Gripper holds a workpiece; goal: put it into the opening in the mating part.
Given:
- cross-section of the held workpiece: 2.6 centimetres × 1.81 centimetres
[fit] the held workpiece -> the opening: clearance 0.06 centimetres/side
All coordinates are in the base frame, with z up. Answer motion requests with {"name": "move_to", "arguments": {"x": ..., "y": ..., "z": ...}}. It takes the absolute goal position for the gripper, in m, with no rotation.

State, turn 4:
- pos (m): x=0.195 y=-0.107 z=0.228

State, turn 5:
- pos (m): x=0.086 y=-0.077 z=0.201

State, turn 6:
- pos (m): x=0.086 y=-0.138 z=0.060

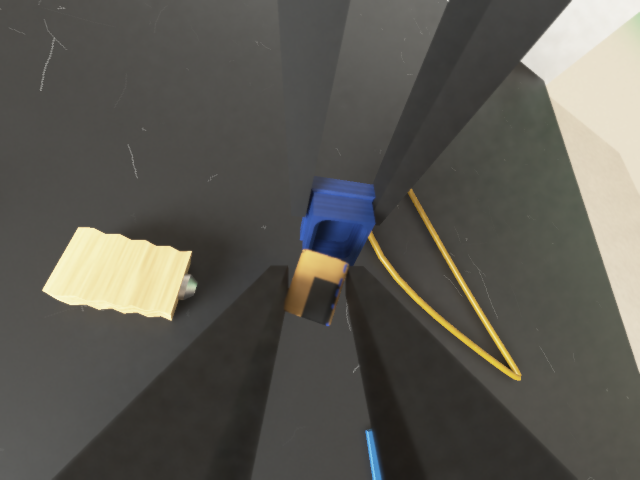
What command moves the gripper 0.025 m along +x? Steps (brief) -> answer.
Now at x=0.086 y=-0.138 z=0.060
Move by x=0.025 y=0.000 z=0.000
x: 0.086 + 0.025 = 0.111
y: -0.138 + 0.000 = -0.138
z: 0.060 + 0.000 = 0.060
So: {"name": "move_to", "arguments": {"x": 0.111, "y": -0.138, "z": 0.060}}
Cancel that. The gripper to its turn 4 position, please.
{"name": "move_to", "arguments": {"x": 0.195, "y": -0.107, "z": 0.228}}
